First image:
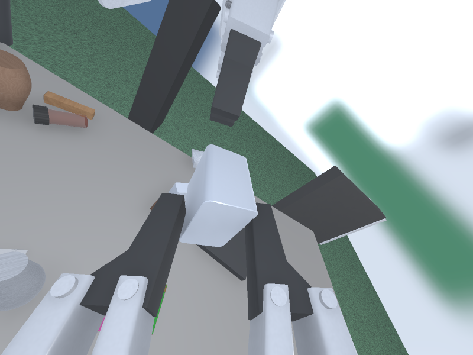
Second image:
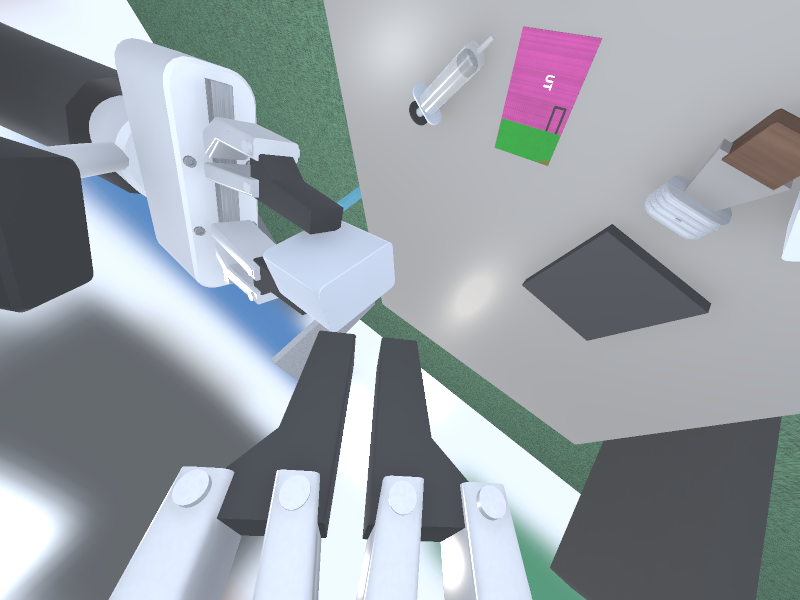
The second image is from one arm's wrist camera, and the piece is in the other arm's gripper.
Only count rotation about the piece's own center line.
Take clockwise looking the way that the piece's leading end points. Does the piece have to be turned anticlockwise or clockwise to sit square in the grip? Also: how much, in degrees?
anticlockwise, 20.0°

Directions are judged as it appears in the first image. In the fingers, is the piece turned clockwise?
yes

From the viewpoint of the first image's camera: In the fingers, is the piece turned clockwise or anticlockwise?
clockwise
